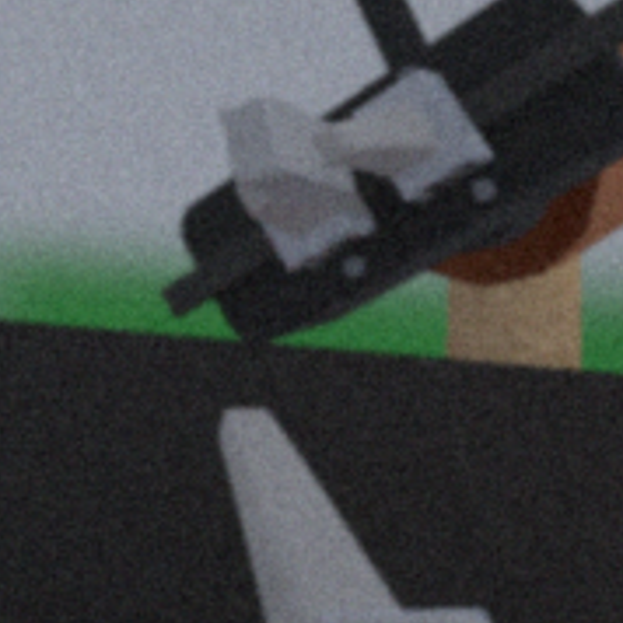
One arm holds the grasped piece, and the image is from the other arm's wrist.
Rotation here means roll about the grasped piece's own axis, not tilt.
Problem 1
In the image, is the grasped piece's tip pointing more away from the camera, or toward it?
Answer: toward
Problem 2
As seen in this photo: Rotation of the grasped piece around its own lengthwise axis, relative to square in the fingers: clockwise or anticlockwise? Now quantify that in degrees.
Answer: clockwise, 16°
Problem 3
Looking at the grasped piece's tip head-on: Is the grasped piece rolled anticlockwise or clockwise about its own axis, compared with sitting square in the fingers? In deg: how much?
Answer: clockwise, 16°
